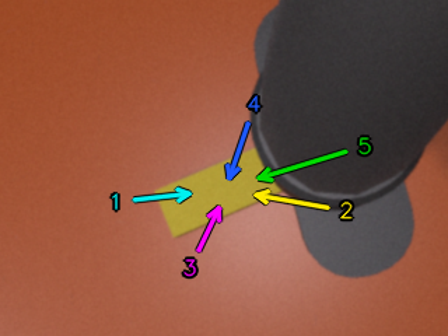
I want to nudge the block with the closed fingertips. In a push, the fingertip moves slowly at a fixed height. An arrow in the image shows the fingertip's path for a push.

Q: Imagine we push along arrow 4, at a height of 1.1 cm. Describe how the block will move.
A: It slides, and turns clockwise by about 10° (seen from above).
